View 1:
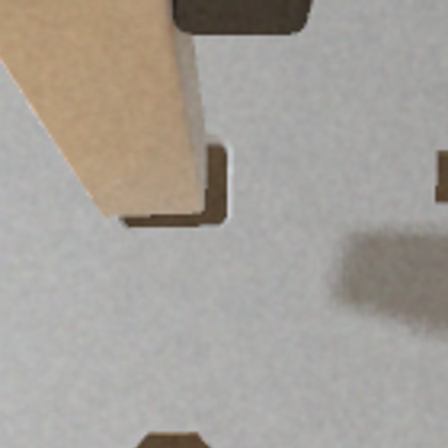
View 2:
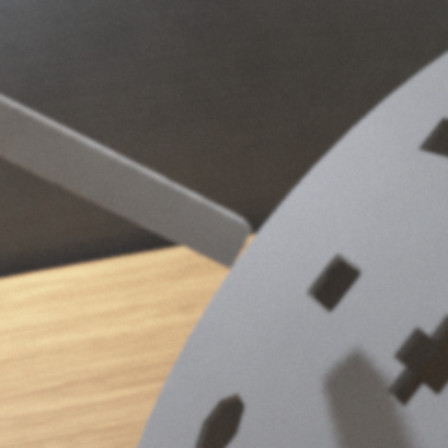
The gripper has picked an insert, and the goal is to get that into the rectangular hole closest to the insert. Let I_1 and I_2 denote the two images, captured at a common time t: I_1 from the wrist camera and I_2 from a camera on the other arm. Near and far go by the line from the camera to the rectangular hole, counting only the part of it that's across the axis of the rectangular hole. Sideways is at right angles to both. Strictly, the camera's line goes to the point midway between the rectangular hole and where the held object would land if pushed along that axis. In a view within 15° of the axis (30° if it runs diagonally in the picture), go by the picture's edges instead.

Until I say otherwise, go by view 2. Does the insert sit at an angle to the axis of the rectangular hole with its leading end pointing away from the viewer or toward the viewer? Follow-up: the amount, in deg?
toward, 4 deg
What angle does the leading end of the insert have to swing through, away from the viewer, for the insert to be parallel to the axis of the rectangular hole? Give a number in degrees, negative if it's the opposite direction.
4
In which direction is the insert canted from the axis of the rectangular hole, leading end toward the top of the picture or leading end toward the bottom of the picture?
up
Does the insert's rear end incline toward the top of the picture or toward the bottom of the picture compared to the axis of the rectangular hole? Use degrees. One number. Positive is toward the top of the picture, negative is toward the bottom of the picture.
-10
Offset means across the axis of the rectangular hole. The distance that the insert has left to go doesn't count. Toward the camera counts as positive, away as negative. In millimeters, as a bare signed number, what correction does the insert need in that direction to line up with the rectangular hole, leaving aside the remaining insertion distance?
3
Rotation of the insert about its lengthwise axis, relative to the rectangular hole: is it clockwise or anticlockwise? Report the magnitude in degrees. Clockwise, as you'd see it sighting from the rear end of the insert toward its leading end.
0 deg
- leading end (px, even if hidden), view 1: (152, 172)
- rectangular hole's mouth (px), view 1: (175, 183)
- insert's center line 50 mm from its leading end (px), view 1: (114, 67)
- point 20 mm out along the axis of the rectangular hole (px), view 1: (178, 118)
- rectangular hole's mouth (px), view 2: (333, 282)
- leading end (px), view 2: (236, 243)
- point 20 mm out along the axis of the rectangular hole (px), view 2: (256, 223)
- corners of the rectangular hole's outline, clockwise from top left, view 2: (336, 254), (361, 272), (329, 313), (307, 292)
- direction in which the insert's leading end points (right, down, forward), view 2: [0.83, 0.41, 0.39]
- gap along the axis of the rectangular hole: 2.0 cm
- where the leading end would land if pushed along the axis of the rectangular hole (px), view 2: (311, 299)
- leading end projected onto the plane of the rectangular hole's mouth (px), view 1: (151, 230)
